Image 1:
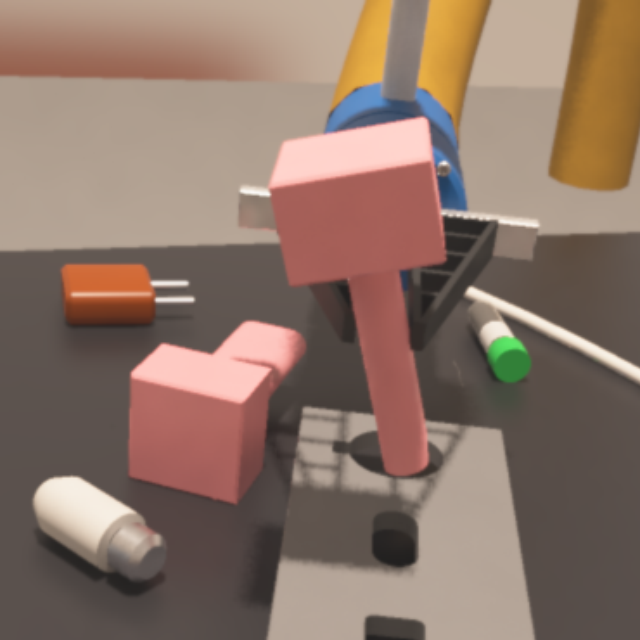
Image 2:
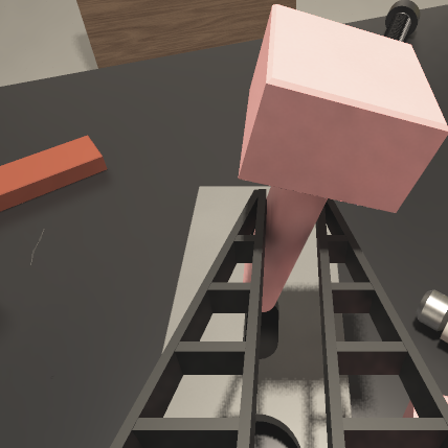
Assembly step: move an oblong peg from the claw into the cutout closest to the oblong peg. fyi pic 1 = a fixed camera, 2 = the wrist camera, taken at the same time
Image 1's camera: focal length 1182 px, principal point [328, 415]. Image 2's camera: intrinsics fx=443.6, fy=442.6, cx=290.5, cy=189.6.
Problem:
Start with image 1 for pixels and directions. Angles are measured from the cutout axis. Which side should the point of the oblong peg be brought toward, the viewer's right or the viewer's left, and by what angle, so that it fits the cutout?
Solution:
The viewer's left, 17°
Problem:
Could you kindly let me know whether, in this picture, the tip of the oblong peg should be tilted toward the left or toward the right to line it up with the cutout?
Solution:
The tip should be tilted toward the left.
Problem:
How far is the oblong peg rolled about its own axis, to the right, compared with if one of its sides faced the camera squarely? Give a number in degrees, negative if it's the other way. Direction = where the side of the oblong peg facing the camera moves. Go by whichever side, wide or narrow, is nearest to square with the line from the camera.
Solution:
-5
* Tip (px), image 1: [406, 450]
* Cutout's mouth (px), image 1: [395, 538]
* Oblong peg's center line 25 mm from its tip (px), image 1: [392, 376]
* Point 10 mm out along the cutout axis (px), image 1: [399, 511]
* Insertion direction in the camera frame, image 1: [-0.10, 0.88, 0.47]
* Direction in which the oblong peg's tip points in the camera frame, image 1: [0.19, 0.87, 0.45]
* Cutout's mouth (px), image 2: [261, 324]
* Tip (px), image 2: [260, 277]
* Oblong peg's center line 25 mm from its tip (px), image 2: [277, 236]
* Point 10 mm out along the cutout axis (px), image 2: [260, 311]
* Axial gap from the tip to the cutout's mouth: 32.3 mm
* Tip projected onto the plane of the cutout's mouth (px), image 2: [263, 322]
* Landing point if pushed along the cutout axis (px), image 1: [392, 538]
